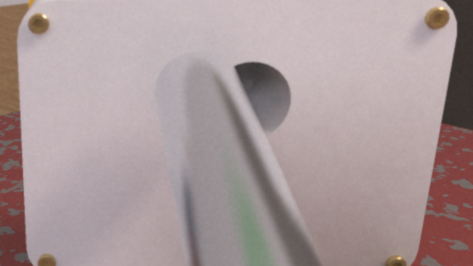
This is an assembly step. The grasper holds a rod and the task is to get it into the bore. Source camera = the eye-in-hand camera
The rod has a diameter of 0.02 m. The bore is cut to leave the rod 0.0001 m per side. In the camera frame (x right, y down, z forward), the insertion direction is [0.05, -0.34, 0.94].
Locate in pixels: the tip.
(196, 90)
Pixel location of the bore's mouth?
(249, 101)
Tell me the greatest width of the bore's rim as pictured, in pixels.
84
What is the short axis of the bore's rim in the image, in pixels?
76
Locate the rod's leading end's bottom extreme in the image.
(192, 127)
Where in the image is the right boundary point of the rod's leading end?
(239, 90)
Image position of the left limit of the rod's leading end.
(154, 90)
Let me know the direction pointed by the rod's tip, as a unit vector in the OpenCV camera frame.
[0.03, -0.53, 0.85]
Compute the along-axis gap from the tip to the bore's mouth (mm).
8
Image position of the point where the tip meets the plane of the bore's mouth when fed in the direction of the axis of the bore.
(191, 81)
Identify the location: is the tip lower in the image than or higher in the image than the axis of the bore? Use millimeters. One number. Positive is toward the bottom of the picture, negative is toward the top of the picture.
-5
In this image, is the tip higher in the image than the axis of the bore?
yes
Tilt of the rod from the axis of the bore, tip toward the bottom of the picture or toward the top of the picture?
up
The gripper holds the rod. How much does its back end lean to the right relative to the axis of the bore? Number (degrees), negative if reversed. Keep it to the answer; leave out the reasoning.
1
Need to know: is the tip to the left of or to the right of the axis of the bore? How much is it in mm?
15 mm left
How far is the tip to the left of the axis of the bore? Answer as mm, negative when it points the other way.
15
